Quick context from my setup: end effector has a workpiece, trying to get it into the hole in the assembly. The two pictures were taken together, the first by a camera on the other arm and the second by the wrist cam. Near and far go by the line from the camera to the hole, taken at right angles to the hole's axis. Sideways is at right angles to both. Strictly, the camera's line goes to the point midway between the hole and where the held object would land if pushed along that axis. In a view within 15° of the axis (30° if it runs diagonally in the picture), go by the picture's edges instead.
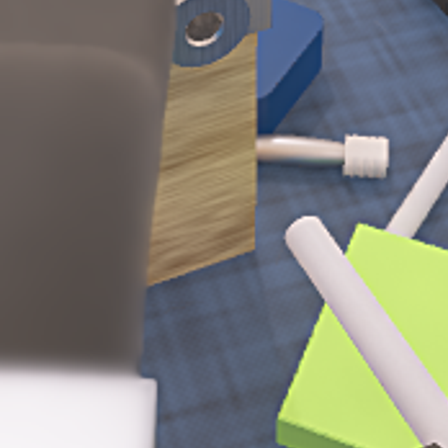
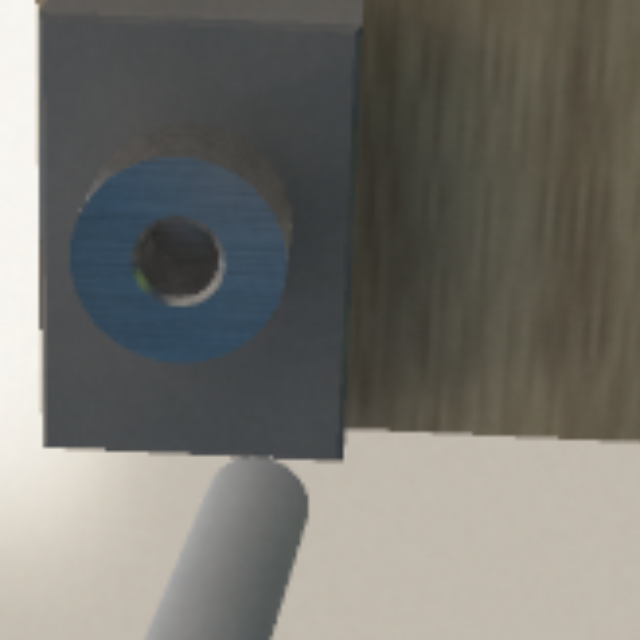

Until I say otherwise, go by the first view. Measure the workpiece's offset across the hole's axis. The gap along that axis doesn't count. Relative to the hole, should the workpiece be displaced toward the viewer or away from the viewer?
Toward the viewer

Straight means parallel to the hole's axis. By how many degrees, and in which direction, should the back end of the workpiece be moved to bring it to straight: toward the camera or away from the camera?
5°, away from the camera

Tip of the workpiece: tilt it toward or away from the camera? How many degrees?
Toward, 5°

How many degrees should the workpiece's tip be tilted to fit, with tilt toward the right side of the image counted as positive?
3°

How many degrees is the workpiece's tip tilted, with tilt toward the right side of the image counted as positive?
-3°

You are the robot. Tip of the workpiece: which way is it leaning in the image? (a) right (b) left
b

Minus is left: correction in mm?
4 mm

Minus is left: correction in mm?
4 mm

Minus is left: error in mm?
-4 mm
